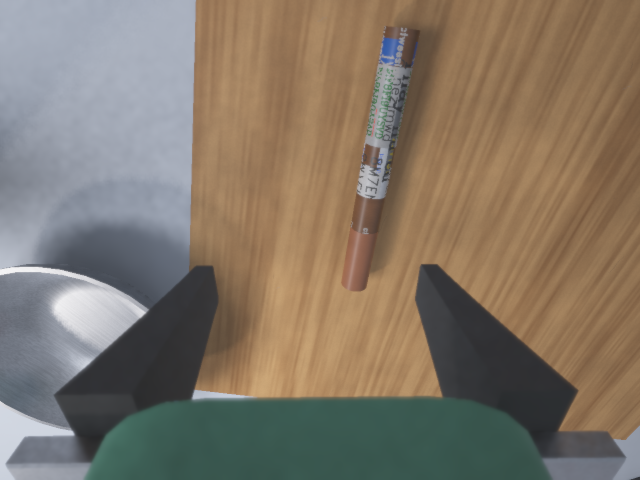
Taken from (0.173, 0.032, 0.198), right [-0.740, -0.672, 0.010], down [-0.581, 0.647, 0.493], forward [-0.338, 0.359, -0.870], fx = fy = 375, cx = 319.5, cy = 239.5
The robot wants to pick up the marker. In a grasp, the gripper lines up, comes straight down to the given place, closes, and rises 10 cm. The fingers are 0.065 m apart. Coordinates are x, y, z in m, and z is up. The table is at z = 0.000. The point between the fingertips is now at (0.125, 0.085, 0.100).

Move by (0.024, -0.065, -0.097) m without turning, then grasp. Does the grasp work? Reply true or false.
true

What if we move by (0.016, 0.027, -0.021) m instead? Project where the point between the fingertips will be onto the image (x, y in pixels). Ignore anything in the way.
(237, 270)

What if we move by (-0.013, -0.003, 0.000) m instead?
(351, 298)

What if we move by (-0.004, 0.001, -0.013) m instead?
(322, 267)

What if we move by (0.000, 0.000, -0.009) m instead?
(317, 266)

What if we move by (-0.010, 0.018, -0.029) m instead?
(305, 281)

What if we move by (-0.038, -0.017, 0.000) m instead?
(435, 312)

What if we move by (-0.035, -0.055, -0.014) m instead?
(504, 215)

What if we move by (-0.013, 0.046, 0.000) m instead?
(262, 374)
